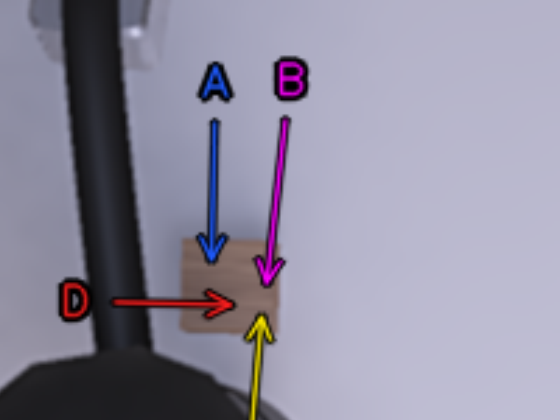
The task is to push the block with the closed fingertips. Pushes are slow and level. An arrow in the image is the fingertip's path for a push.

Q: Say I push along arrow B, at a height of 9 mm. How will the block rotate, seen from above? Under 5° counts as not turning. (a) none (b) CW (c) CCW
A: b
